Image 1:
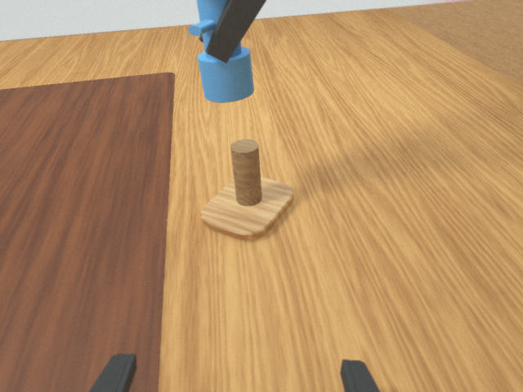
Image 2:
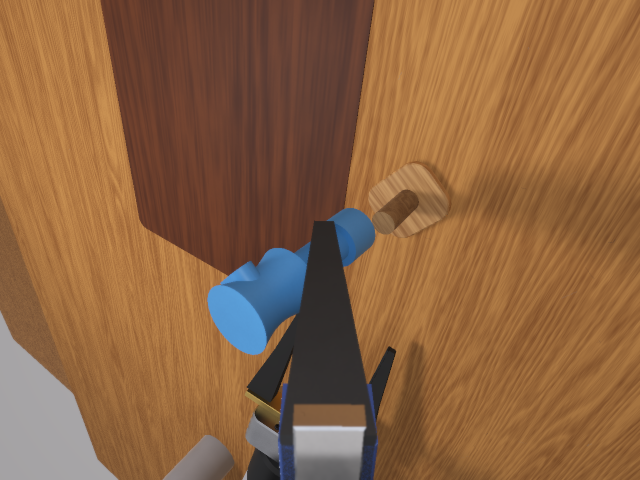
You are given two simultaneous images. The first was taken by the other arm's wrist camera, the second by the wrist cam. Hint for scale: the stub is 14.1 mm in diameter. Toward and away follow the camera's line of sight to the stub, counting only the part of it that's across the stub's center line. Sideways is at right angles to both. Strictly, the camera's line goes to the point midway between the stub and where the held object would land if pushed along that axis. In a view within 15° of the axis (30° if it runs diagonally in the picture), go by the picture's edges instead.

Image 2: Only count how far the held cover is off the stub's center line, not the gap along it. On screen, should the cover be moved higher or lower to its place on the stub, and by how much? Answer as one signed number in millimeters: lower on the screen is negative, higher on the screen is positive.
-7.5 mm

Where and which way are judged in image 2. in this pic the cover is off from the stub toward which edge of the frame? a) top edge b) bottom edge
a
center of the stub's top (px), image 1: (244, 145)
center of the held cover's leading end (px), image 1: (229, 93)
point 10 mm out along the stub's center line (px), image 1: (242, 127)
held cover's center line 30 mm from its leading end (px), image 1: (220, 27)
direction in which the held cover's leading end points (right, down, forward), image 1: [0.09, 0.82, 0.57]
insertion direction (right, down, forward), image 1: [0.05, 0.81, 0.58]
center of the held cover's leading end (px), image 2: (355, 229)
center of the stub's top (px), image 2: (383, 223)
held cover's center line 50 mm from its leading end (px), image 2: (294, 276)
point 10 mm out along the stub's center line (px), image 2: (374, 231)
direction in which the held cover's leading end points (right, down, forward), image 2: [0.59, -0.42, 0.69]
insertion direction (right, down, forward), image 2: [0.56, -0.45, 0.69]
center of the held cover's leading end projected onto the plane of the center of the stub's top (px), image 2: (378, 209)
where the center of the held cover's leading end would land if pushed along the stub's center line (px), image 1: (234, 140)

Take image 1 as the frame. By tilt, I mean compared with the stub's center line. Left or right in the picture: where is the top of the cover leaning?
Left

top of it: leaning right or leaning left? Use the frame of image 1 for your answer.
left

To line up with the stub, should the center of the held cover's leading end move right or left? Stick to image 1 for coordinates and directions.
right

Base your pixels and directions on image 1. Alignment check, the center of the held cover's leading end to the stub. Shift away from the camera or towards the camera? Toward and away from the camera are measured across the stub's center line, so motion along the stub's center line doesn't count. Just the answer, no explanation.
towards

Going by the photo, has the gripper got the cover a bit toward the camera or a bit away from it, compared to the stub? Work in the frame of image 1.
A bit away from the camera, 7.1 mm.
